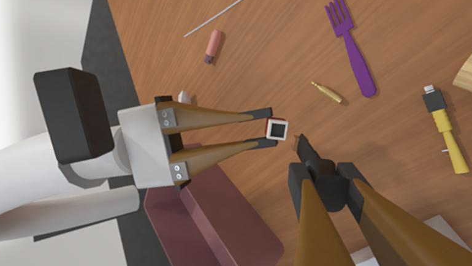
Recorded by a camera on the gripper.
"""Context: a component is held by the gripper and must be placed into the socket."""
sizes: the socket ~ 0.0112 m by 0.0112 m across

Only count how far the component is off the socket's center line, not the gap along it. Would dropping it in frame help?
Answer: No

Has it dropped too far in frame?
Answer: Yes

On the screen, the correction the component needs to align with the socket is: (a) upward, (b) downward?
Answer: (a) upward

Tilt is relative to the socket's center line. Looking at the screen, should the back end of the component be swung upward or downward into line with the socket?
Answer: upward

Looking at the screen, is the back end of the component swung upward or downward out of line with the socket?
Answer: downward

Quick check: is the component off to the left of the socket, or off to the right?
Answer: It's off to the right.

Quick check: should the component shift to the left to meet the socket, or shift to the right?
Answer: It should shift to the left.

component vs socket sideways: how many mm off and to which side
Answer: 12 mm, right
